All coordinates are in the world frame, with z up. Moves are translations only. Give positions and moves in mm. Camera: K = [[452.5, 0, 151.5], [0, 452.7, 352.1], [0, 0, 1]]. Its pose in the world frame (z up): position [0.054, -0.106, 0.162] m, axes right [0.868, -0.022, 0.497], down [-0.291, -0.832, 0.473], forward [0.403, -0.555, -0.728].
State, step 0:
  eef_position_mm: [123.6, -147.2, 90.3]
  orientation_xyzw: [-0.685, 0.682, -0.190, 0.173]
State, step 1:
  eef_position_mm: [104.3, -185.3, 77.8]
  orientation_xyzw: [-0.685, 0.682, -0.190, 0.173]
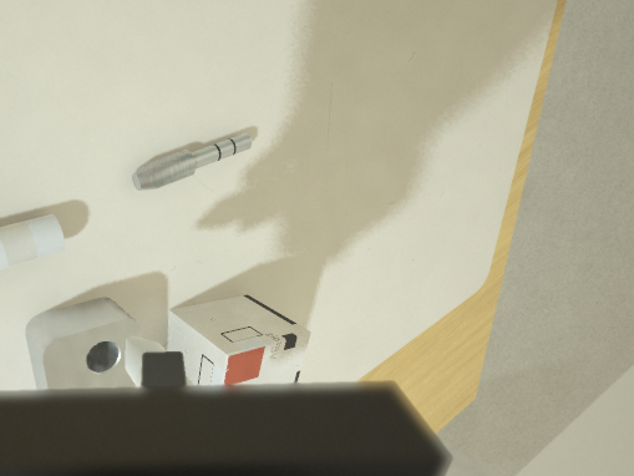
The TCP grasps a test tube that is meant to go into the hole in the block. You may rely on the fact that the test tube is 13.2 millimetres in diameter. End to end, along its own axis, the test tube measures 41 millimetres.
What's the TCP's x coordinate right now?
104.3

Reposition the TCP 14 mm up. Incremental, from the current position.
[0.0, 0.0, 14.0]
